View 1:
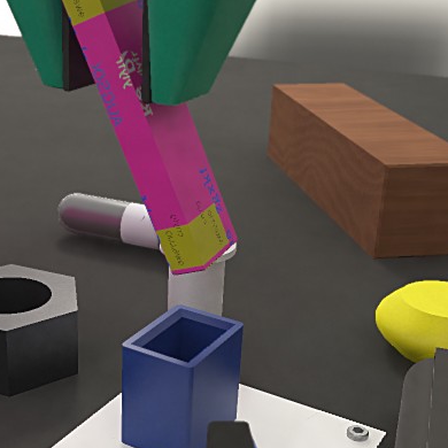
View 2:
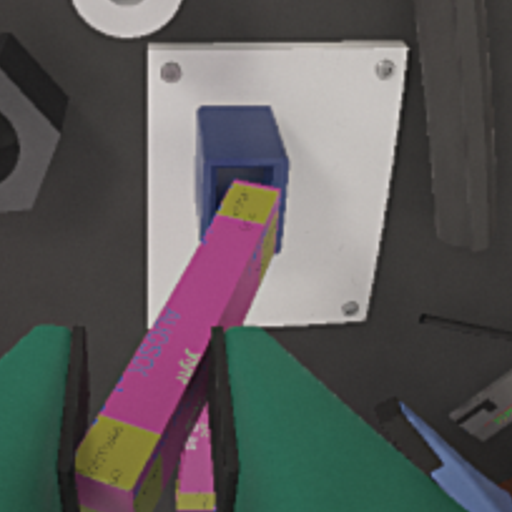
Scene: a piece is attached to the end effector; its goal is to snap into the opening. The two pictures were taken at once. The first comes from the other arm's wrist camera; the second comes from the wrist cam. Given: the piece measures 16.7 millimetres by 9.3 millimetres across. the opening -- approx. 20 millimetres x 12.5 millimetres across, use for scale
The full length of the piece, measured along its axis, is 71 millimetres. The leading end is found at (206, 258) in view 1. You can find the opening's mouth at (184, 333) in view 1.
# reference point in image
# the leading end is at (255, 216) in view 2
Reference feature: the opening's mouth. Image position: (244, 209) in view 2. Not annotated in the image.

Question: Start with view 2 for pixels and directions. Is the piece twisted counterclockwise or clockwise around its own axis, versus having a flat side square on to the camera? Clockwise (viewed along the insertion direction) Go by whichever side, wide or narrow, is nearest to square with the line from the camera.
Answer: Counterclockwise

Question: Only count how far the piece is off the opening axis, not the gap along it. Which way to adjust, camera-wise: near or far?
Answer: Far.
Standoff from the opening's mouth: 16.3 mm
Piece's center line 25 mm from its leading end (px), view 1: (168, 160)
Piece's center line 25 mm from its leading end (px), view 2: (214, 299)
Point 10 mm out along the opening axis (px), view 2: (249, 234)
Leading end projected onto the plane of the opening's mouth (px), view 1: (203, 319)
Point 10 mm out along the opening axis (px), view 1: (186, 295)

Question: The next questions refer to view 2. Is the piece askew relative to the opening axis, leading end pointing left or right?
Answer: Right

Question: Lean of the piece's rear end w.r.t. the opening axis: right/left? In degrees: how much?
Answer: 24 degrees left
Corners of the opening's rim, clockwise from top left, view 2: (217, 171), (274, 170), (268, 244), (214, 245)
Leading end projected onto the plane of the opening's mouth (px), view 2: (246, 175)
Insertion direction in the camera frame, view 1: [-0.01, 0.92, 0.40]

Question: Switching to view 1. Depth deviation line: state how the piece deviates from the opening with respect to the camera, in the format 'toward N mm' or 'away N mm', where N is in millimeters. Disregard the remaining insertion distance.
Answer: away 7.8 mm

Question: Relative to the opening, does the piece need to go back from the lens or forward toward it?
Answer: Forward toward the lens, 7.8 mm.
